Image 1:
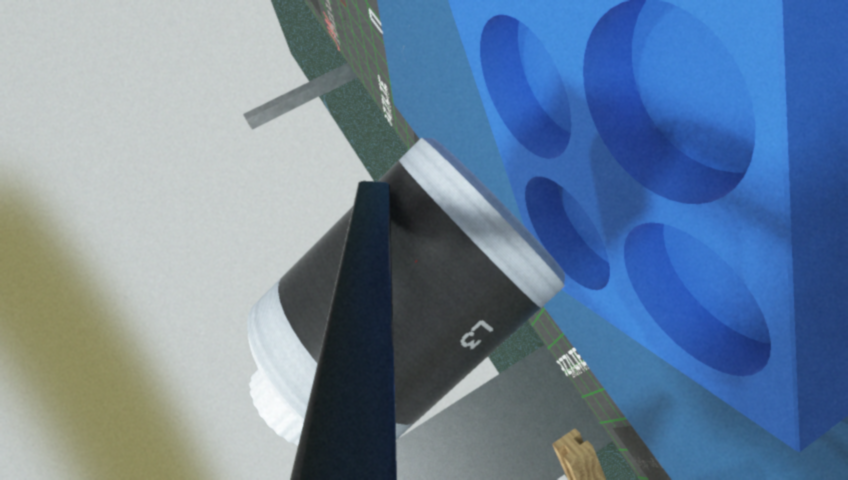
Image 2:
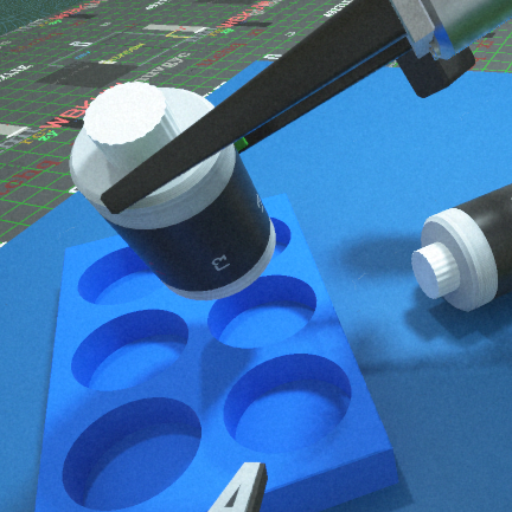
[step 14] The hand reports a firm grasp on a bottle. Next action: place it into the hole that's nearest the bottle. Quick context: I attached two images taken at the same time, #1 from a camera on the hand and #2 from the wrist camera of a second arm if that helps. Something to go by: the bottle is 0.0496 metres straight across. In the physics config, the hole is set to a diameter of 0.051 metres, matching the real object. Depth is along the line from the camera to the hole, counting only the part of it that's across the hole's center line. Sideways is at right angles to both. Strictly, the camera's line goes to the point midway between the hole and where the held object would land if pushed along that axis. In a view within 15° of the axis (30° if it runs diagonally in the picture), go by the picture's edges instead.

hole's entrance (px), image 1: [655, 109]
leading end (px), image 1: [497, 206]
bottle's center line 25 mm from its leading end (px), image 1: [424, 276]
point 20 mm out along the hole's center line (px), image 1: [587, 148]
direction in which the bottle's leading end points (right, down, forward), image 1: [0.72, -0.69, -0.11]
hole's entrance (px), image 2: [262, 309]
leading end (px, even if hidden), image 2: [217, 249]
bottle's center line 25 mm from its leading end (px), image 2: [192, 212]
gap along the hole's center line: 41.8 mm
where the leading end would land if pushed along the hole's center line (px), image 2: [244, 323]
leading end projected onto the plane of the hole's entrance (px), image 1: [632, 129]
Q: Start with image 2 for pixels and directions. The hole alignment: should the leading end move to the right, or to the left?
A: right
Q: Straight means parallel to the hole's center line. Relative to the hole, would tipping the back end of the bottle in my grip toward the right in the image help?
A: Yes
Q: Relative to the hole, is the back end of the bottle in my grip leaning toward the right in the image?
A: No
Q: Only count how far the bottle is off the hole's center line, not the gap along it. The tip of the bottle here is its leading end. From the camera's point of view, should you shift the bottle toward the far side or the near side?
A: The far side
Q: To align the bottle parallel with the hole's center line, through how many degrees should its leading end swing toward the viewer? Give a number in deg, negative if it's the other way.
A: 20
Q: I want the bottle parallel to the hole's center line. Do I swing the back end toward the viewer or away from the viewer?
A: away
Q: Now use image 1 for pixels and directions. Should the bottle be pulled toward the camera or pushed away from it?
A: pulled
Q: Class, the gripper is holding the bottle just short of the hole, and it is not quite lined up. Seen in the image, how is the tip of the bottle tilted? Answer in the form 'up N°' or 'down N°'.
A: up 14°
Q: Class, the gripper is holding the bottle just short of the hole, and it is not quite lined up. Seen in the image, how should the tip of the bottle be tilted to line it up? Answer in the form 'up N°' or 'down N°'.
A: down 14°
